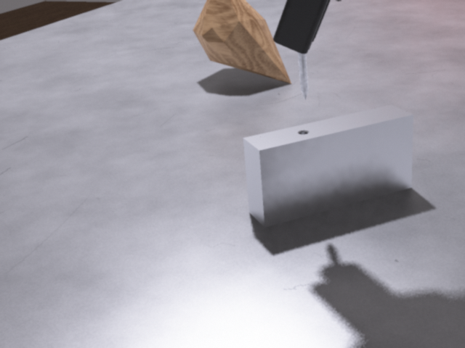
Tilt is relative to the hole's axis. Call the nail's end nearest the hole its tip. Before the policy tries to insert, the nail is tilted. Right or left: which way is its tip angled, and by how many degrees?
Right, 2 degrees

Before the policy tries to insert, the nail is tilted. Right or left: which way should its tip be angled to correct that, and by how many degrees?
Left, 2 degrees

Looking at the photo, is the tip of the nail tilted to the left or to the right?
To the right.

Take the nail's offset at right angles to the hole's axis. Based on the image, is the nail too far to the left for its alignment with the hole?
No

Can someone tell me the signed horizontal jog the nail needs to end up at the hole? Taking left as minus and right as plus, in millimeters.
-1.4 mm

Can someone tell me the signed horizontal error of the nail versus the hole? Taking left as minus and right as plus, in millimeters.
+1.4 mm

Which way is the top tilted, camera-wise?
Toward the camera.

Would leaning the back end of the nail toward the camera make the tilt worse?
Yes

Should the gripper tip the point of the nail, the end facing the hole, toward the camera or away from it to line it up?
Toward the camera
